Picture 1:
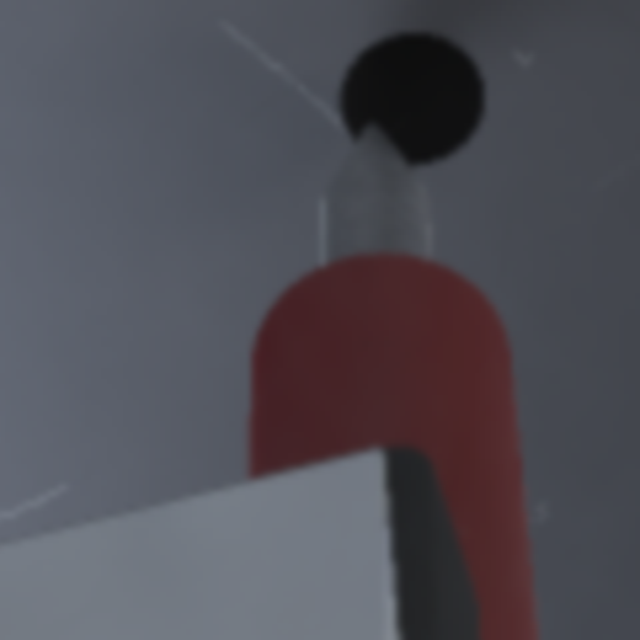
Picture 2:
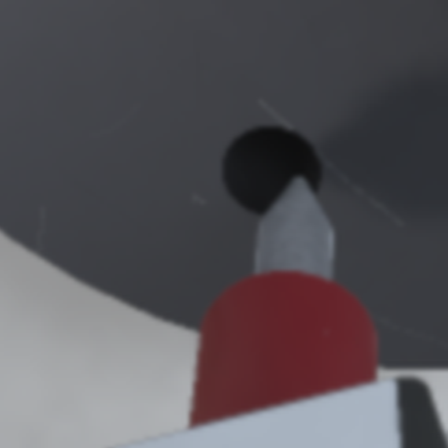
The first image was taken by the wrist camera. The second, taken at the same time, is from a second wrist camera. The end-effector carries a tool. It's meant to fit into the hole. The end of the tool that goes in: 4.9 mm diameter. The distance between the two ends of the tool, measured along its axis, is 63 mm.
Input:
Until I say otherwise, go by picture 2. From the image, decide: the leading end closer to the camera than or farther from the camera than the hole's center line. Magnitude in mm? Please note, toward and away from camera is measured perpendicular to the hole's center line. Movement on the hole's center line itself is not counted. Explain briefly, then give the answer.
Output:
Picture 2: leading end at (298, 181), hole at (271, 171)
Picture 1: leading end at (372, 132), hole at (412, 100)
Let g be the gap along the axis, d the offset away from picture 2's camera, and s the offset to the right in picture 2
s ≈ 1.9 mm
In picture 2 it looks 0.5 mm out along the axis: 0.47 g + 0.88 d - 0.01 s = 0.5
In picture 1 it looks 1.3 mm out along the axis: 0.45 g - 0.88 d - 0.15 s = 1.3
Solving: g = 2.3 mm, d = -0.6 mm
=> 0.6 mm closer

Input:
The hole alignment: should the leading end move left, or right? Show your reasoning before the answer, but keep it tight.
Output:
Leading end at (298, 181), hole at (271, 171)
Gap along the axis ≈ 2.3 mm
Pushed straight in, it lands at (300, 165)
Its miss has a component of 27.7 px right
Scale that way ≈ 14.51 px/mm
Offset = 27.7 / 14.51 = 1.9 mm
=> Left

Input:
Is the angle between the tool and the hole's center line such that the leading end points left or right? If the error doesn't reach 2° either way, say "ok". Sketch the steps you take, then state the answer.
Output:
Leading end at (298, 181)
20 mm back along its center line: (288, 341)
If it were straight, that would be at (288, 341)
The difference has a component of 0.3 px right
At about 16.33 px/mm, that's 0.3 / 16.33 = 0.0 mm
Its tail end leans asin(0.0 / 20) = 0° that way
=> ok

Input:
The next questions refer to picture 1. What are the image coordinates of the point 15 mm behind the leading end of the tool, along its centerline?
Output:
(378, 296)

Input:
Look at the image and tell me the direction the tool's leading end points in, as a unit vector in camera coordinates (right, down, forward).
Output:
[0.00, -0.66, 0.75]

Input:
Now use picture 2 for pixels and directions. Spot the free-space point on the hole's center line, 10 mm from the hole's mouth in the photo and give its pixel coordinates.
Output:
(265, 245)

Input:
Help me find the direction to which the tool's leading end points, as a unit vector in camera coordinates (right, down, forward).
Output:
[0.01, -0.67, 0.75]

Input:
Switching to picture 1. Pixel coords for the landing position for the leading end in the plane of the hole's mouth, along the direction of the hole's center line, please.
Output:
(371, 109)
